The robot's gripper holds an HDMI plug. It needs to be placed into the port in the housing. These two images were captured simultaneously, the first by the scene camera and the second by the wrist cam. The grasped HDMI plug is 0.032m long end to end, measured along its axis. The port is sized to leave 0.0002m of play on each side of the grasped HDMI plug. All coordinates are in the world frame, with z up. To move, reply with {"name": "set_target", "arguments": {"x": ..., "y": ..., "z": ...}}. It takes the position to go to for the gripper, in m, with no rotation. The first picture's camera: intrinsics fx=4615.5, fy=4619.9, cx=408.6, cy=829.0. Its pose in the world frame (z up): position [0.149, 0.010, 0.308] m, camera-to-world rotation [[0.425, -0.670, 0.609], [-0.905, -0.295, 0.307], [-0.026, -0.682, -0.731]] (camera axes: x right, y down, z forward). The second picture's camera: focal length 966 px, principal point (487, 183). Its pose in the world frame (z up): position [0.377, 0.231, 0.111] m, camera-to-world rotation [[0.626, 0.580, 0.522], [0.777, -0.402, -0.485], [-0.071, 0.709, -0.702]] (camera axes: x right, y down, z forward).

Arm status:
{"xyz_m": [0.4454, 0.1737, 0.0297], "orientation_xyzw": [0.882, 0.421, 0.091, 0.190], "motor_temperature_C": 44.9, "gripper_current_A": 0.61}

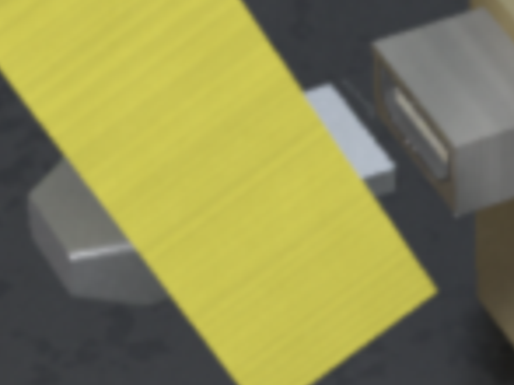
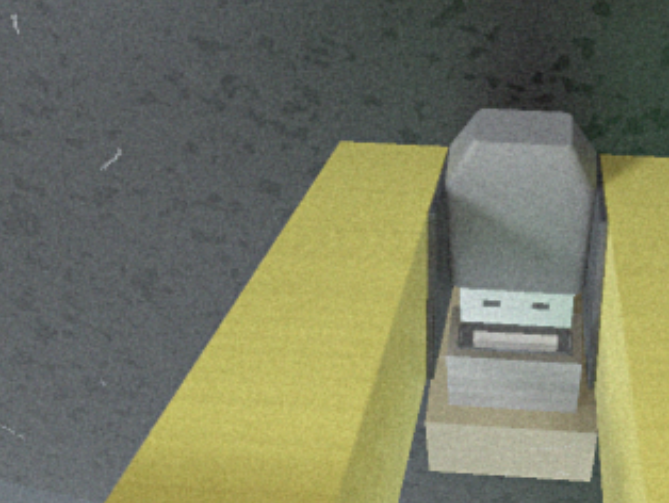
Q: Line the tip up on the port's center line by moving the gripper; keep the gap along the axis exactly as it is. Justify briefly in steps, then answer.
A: Now at [0.4454, 0.1737, 0.0297]
Move by [0.0000, 0.0000, -0.0001]
x: 0.4454 + 0.0000 = 0.4454
y: 0.1737 + 0.0000 = 0.1737
z: 0.0297 - 0.0001 = 0.0296
Final answer: {"name": "set_target", "arguments": {"x": 0.4454, "y": 0.1737, "z": 0.0296}}
